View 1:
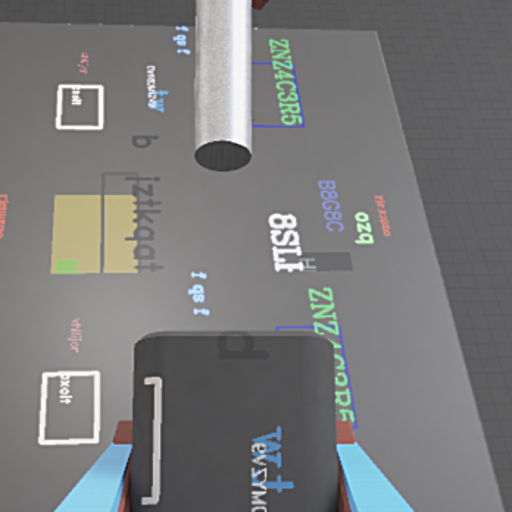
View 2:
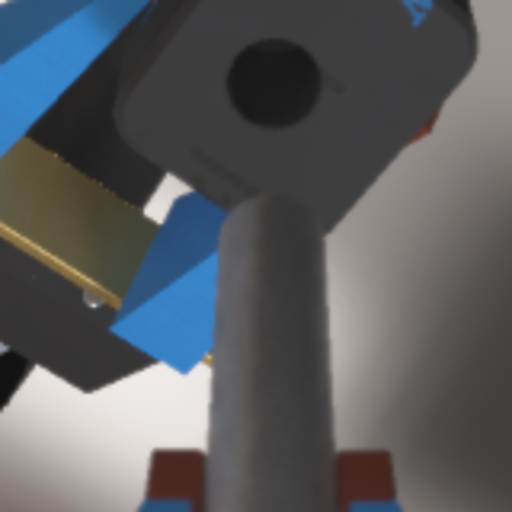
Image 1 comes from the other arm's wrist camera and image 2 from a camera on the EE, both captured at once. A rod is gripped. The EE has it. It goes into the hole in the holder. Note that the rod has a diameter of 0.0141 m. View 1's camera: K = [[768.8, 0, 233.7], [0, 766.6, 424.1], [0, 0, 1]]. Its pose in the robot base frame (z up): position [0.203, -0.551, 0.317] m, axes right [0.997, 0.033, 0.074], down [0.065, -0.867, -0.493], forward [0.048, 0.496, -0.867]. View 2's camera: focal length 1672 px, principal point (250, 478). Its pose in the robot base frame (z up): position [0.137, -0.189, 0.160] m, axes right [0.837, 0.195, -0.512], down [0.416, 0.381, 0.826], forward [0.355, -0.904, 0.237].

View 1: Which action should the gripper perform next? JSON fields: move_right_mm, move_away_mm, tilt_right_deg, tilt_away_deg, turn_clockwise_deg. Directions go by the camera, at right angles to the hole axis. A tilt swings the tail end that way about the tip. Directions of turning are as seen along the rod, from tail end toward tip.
{"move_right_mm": 0.1, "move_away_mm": -0.1, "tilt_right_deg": 0, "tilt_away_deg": 0, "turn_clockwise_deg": 0}
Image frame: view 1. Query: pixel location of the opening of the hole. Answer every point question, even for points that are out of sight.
(222, 361)
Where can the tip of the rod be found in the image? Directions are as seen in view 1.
(222, 156)
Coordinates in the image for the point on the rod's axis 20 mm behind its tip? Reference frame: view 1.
(223, 85)
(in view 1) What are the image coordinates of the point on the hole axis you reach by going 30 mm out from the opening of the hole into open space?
(223, 241)
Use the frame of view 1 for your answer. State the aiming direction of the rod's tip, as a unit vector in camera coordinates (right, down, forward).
[0.00, 0.98, -0.21]
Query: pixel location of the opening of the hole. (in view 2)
(273, 84)
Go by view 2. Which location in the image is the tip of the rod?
(272, 243)
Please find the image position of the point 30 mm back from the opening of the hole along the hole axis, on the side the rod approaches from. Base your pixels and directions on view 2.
(273, 168)
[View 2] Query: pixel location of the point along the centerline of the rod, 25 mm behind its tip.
(271, 342)
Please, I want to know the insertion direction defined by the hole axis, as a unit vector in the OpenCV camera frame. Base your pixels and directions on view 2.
[0.01, -0.59, 0.81]
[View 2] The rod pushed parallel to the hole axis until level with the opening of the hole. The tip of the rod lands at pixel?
(273, 83)
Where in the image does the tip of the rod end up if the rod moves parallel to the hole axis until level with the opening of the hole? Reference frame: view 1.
(222, 361)
